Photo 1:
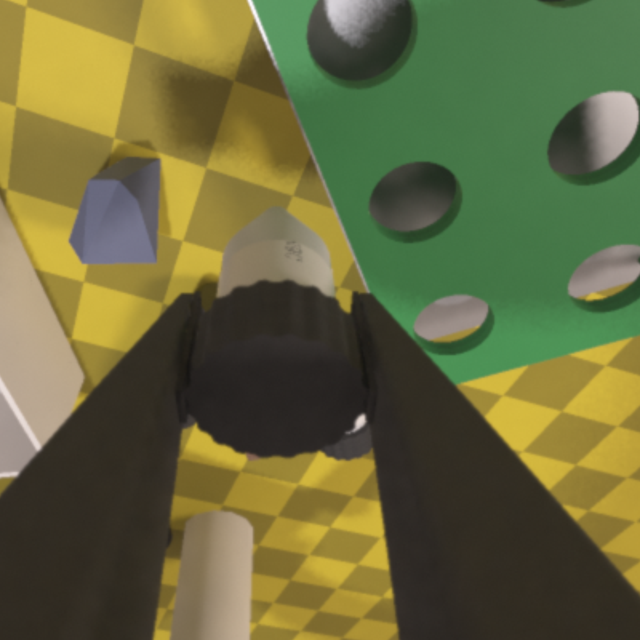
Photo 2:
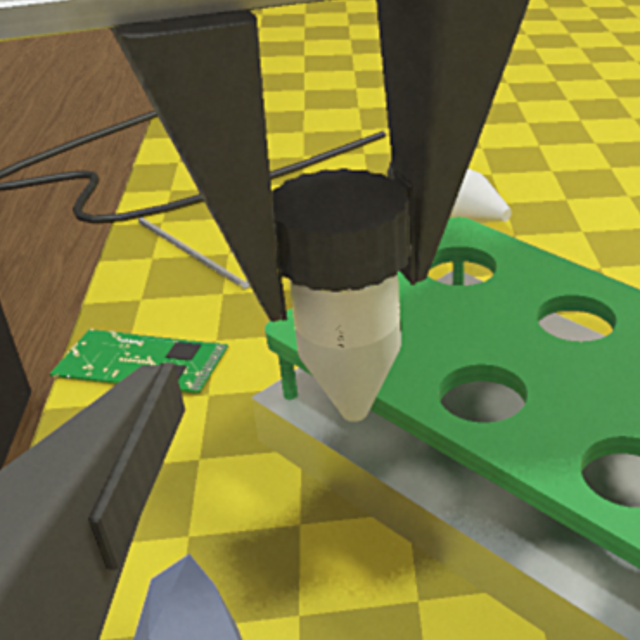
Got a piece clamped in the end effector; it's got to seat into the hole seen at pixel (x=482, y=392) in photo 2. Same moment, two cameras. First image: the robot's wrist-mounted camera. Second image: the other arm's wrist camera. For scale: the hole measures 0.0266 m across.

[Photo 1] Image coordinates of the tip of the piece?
(276, 216)
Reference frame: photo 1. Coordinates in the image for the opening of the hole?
(415, 204)
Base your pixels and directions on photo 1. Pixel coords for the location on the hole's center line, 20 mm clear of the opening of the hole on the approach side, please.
(431, 242)
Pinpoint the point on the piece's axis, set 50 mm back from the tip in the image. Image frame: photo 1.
(276, 342)
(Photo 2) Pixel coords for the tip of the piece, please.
(354, 413)
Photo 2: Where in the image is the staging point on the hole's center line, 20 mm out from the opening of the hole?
(484, 338)
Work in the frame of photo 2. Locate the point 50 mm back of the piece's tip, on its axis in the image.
(342, 256)
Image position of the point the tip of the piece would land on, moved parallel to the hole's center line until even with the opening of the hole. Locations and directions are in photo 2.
(356, 434)
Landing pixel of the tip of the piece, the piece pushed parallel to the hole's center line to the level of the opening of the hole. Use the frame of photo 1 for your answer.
(276, 202)
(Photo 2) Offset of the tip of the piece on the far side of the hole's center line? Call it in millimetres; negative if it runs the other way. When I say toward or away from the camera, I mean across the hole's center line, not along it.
-16.4
